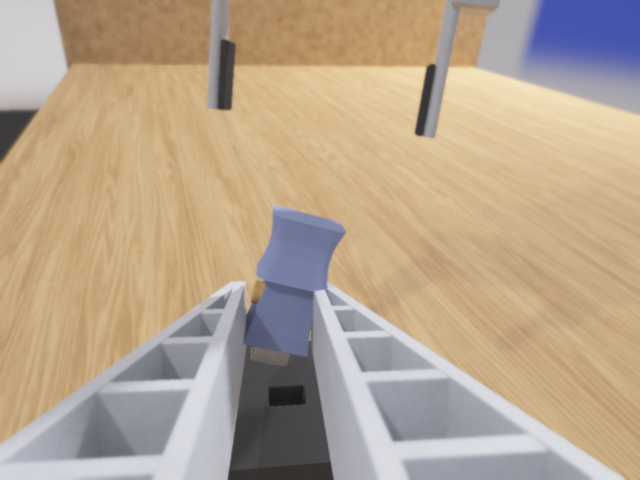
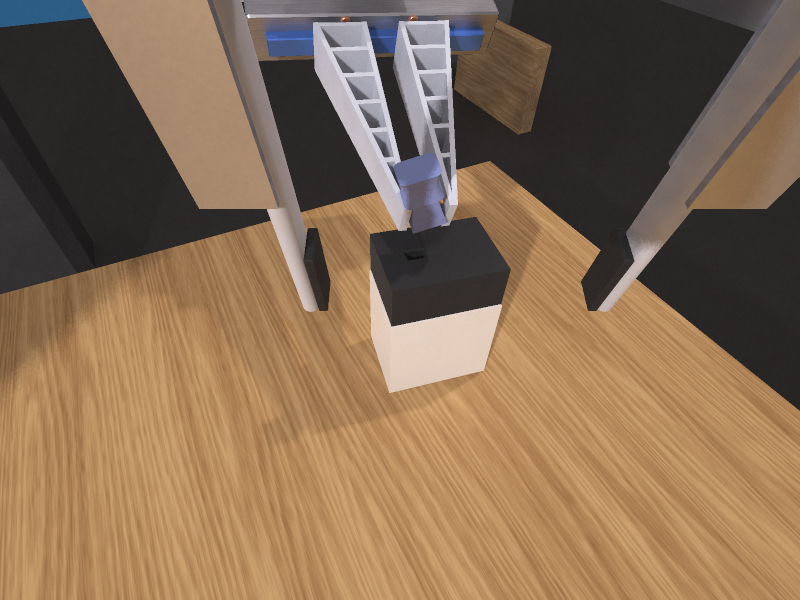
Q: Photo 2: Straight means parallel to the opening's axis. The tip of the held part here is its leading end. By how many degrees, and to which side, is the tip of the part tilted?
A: 9° to the right
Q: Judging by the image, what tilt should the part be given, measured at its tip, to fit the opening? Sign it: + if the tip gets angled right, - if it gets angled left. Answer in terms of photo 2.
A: -9°
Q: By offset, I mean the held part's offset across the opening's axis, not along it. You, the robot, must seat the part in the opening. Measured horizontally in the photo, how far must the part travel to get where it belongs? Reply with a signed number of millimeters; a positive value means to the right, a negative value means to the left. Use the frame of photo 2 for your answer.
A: -4.1 mm
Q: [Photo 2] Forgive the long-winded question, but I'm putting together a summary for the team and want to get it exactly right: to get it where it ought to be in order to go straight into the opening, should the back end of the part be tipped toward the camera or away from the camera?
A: Away
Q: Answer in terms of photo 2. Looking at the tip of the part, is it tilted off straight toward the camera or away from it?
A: Away
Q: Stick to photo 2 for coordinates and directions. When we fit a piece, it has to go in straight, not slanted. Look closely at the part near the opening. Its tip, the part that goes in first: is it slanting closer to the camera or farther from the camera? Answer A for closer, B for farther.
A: B
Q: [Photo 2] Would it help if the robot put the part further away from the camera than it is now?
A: No
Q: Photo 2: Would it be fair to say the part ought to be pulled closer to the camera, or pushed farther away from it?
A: pulled
